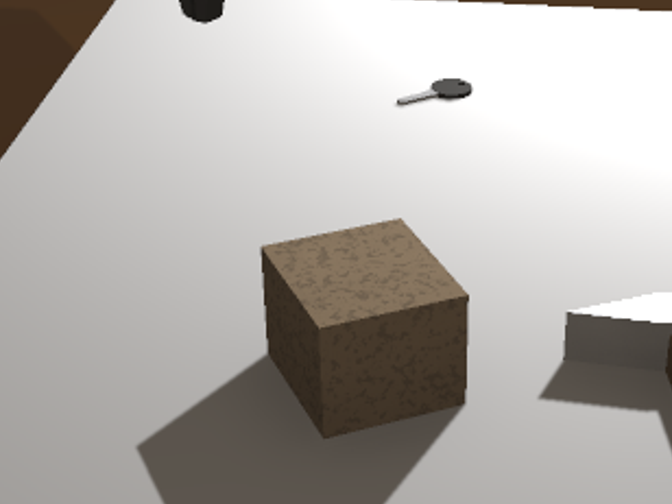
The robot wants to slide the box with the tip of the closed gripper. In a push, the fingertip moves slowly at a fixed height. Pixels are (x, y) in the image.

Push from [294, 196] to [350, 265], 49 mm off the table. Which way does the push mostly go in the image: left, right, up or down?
down

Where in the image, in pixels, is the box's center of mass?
[363, 325]

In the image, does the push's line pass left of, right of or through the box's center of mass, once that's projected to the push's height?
Through it

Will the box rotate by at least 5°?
No.
